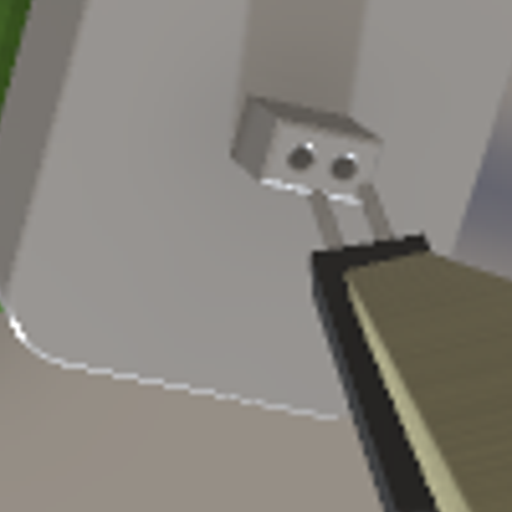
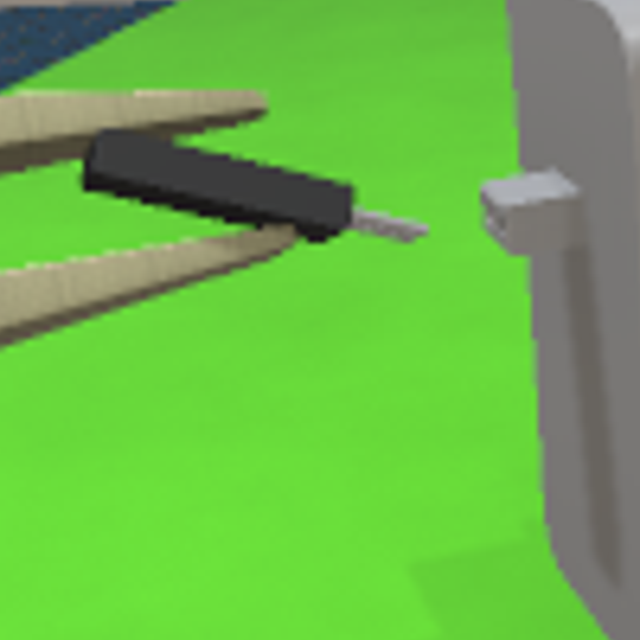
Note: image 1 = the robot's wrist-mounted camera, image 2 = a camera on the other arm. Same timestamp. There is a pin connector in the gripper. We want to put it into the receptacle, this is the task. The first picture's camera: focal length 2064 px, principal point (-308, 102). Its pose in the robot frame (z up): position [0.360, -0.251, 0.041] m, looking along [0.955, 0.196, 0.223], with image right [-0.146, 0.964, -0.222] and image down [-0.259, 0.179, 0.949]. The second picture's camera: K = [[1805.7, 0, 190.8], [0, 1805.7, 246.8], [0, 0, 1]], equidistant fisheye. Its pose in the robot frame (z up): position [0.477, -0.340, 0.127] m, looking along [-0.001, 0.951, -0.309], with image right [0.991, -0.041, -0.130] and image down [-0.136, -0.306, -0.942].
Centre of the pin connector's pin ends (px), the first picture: (340, 192)
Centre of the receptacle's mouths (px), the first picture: (323, 163)
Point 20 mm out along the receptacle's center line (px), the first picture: (422, 240)
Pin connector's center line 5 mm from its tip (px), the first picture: (356, 235)
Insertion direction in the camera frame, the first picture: [-0.05, -0.24, 0.97]
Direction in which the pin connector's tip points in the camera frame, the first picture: [0.02, -0.59, 0.81]
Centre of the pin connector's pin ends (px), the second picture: (419, 234)
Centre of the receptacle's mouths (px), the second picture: (493, 219)
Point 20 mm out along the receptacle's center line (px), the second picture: (298, 253)
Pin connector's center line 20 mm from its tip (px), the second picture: (223, 188)
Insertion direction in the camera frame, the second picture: [0.98, -0.17, 0.10]
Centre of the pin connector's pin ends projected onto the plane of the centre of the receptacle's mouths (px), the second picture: (497, 220)
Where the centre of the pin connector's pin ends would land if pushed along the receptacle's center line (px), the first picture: (304, 163)
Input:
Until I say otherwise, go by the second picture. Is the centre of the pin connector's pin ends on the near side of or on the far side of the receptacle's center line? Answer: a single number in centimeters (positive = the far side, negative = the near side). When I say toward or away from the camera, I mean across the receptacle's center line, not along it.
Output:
-0.15
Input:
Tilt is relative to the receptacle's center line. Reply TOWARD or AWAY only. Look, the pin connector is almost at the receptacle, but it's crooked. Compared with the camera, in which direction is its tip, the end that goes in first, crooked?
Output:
AWAY
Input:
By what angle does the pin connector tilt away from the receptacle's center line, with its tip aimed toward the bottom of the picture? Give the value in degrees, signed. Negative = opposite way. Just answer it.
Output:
22
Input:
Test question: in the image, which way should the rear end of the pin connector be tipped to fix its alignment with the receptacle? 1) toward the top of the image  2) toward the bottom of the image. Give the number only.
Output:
2
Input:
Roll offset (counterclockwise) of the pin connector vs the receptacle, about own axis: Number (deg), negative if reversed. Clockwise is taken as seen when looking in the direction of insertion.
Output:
27
